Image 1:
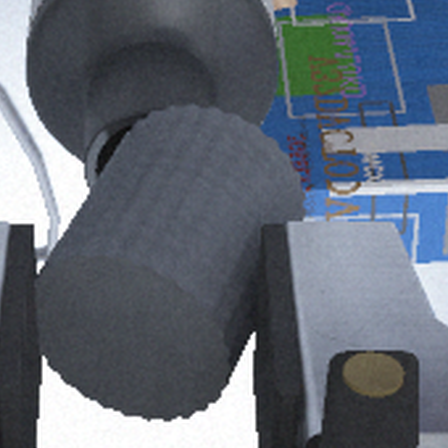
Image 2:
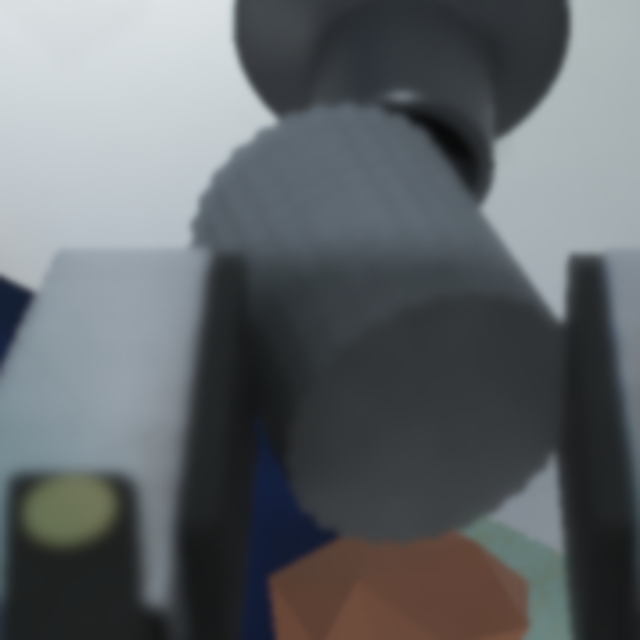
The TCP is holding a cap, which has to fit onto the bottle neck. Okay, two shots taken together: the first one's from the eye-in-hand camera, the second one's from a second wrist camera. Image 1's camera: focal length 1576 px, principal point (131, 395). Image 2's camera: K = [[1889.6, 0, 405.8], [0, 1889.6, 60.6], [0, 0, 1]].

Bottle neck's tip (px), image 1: (151, 170)
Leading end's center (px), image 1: (210, 189)
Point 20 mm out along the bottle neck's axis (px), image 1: (151, 293)
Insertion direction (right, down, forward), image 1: [0.01, -0.67, 0.74]
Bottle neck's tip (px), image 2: (401, 172)
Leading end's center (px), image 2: (321, 222)
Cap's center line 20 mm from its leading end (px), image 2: (421, 394)
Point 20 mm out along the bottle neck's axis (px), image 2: (400, 363)
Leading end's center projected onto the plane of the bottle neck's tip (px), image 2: (323, 181)
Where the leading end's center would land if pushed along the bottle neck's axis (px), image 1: (208, 162)

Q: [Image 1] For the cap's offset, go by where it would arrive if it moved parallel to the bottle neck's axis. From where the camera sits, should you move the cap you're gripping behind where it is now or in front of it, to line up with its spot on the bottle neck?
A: Behind

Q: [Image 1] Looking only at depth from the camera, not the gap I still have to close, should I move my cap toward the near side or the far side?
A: Toward the far side.

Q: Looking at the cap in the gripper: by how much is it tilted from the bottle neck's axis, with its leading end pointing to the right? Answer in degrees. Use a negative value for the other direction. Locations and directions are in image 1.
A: 21

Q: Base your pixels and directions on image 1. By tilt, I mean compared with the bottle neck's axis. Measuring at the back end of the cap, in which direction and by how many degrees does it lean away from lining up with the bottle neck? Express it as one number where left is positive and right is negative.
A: +21°

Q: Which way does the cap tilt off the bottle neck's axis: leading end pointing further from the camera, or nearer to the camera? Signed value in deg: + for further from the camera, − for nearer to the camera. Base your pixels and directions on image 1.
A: -4

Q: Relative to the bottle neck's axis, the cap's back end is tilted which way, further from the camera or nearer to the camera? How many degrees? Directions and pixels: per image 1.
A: Further, 4°

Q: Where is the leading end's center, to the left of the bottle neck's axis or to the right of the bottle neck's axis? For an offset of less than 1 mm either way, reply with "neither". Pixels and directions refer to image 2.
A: Left

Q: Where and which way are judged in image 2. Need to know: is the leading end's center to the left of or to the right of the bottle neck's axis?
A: Left
